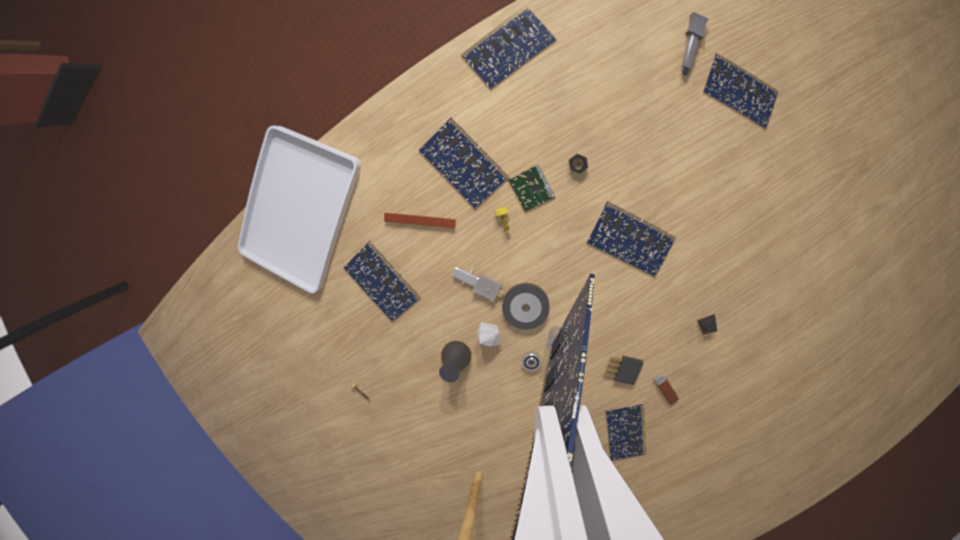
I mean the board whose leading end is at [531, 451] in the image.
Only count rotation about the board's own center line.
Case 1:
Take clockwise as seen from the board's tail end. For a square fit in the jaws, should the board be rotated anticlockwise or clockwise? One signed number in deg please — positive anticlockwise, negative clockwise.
13
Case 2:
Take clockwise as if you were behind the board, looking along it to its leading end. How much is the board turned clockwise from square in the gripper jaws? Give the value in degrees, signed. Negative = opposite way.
13
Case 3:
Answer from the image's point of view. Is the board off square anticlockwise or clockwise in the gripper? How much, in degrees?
clockwise, 13°
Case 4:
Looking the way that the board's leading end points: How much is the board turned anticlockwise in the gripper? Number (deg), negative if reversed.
-13
